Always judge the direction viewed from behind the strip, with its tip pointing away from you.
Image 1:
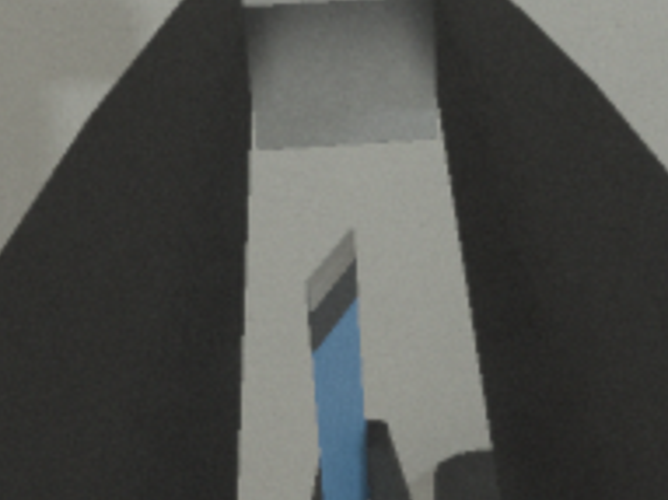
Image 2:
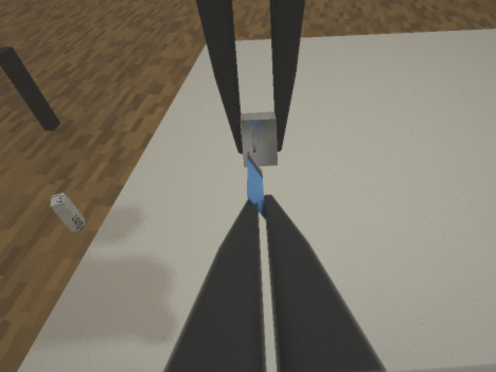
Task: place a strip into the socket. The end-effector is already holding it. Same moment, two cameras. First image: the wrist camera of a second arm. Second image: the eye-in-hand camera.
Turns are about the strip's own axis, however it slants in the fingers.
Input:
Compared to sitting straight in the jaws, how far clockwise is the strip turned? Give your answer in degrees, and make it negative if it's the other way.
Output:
-30.5

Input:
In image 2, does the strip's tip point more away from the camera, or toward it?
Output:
Away
